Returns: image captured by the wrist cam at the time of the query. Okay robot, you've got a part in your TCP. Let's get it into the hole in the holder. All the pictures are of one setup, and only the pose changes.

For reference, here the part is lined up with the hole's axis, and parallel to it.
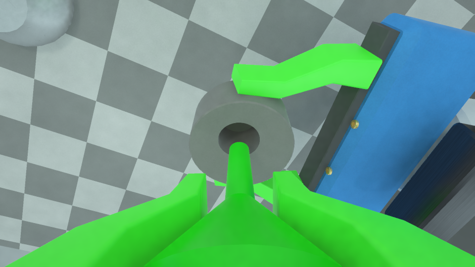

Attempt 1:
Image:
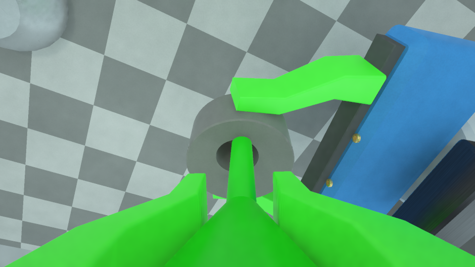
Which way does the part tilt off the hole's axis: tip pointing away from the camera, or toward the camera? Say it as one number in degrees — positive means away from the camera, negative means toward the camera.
-6
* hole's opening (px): (237, 156)
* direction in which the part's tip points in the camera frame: [0.02, -0.67, 0.74]

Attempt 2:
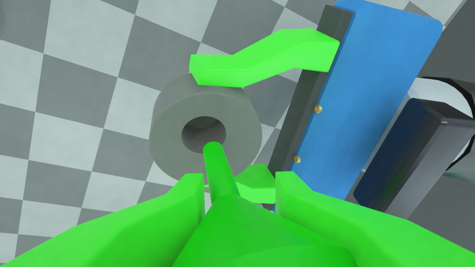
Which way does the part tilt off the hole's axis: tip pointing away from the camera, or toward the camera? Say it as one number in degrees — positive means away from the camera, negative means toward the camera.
-3
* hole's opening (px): (204, 135)
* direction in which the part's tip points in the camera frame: [-0.23, -0.58, 0.78]

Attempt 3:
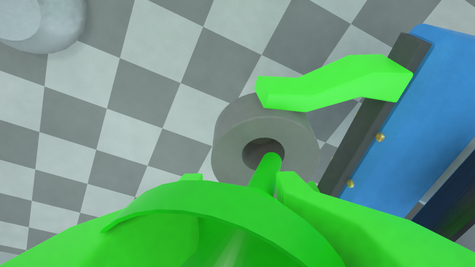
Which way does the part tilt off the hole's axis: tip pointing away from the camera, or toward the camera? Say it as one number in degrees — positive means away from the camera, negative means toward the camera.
+15
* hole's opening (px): (263, 155)
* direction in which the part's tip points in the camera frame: [0.29, -0.37, 0.88]

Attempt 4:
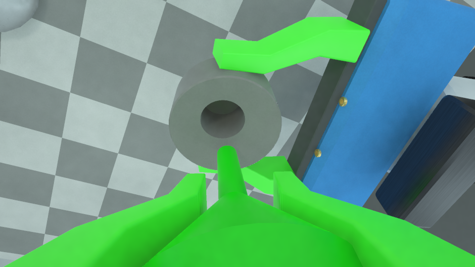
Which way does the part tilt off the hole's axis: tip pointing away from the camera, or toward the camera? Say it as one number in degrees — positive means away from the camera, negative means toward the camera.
+4
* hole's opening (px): (222, 120)
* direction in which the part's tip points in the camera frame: [-0.11, -0.50, 0.86]

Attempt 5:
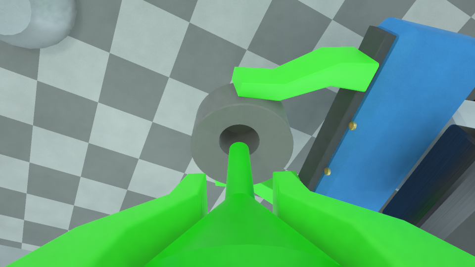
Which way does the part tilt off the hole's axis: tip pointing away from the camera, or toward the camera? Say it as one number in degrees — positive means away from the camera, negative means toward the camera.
0
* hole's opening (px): (239, 141)
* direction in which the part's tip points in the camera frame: [-0.01, -0.56, 0.83]

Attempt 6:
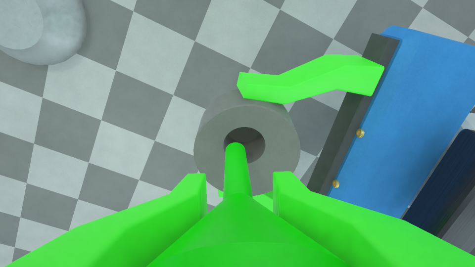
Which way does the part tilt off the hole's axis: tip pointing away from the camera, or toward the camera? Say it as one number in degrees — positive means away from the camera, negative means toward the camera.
-7
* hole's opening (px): (244, 145)
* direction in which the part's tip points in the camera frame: [-0.04, -0.56, 0.83]

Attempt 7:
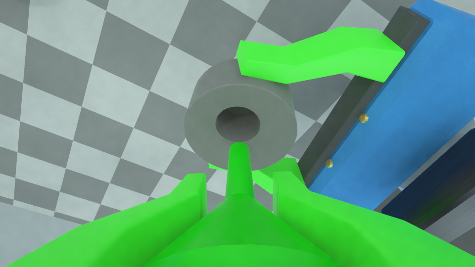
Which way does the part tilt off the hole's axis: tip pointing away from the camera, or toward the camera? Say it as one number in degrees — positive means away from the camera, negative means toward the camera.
+6
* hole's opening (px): (237, 125)
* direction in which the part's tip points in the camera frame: [0.00, -0.56, 0.83]
